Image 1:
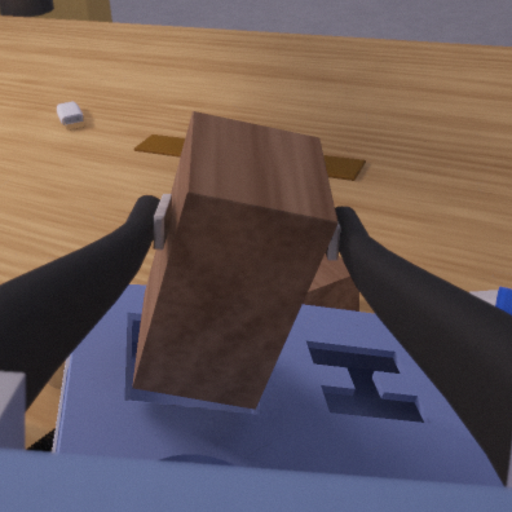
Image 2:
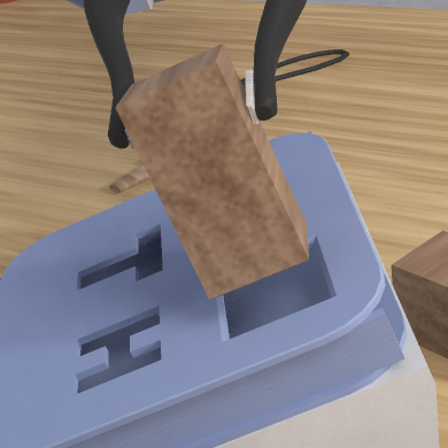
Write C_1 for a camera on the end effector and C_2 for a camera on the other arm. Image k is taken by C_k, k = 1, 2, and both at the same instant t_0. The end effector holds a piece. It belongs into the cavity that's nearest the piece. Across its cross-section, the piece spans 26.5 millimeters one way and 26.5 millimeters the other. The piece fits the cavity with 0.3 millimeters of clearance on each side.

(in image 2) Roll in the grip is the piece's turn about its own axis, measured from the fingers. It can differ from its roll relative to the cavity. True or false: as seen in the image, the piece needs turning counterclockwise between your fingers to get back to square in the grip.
False
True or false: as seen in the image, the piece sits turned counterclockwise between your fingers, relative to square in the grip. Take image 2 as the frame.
True
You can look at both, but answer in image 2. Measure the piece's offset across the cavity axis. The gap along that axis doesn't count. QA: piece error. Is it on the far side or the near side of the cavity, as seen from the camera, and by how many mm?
Far side, 3 mm
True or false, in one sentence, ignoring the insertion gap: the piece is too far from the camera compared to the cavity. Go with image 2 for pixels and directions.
True, it is too far from the camera.
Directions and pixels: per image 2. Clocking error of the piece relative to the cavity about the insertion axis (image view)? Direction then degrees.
CW 4 deg
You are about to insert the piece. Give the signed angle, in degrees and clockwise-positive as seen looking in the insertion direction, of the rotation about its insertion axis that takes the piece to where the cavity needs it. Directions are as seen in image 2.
-4°
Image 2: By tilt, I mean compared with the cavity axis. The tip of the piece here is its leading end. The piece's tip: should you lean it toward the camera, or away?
away
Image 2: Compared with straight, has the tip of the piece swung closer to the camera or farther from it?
closer
